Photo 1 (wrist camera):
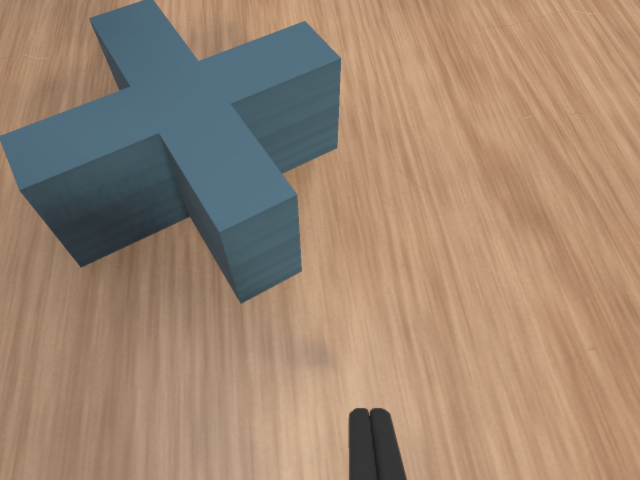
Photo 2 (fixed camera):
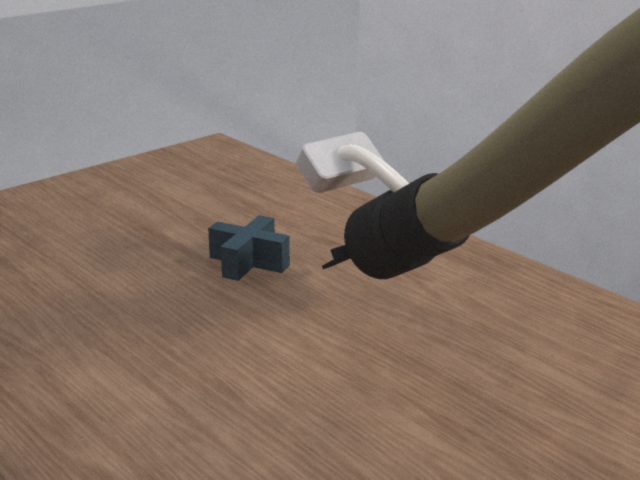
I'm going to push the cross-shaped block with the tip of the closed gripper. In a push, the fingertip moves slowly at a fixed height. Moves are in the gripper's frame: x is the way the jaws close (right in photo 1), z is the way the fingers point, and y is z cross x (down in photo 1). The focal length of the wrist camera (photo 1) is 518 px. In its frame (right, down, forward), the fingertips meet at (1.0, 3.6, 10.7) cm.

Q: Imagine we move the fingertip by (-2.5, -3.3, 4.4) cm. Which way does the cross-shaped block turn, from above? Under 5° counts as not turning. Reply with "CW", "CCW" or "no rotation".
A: CCW

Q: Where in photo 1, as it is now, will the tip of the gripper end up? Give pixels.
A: (264, 198)

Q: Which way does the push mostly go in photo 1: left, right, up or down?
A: up

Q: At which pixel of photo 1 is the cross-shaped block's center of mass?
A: (194, 143)
